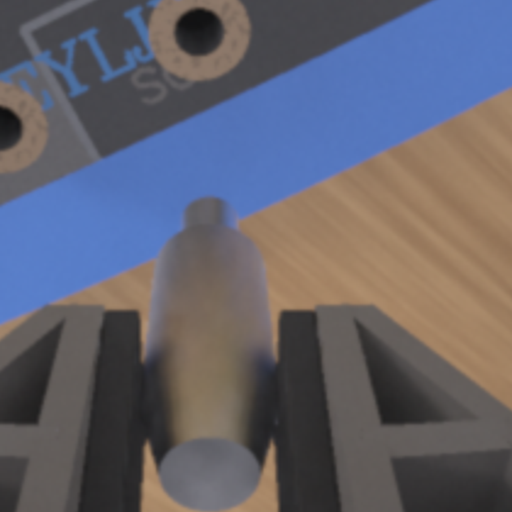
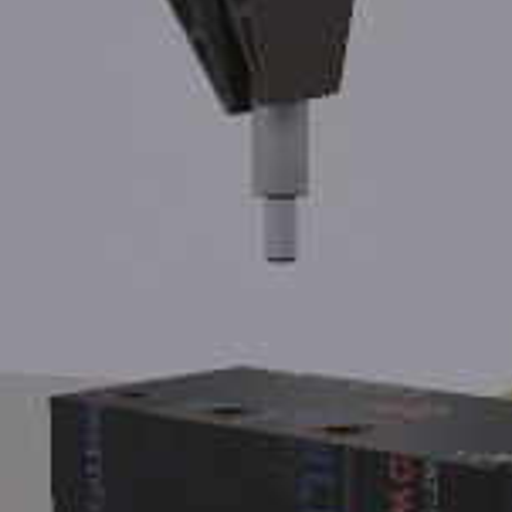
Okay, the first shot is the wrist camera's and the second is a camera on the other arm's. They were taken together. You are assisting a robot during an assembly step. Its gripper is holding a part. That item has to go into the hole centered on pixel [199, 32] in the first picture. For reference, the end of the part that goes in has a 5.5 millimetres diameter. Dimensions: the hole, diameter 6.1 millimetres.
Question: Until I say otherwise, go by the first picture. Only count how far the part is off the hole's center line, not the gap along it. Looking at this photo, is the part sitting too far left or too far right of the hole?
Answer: It's sitting too far left.

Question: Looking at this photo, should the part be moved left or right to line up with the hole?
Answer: It should be moved right.

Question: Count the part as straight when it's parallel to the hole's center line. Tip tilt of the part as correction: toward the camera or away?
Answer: As correction, the tip should be tilted 4° toward the camera.

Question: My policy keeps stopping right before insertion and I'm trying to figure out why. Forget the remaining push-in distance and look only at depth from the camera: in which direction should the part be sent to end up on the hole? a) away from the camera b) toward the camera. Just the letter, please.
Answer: b

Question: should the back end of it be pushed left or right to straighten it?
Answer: right

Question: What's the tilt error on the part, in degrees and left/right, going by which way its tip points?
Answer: 4° right

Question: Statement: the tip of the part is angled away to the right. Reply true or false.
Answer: true
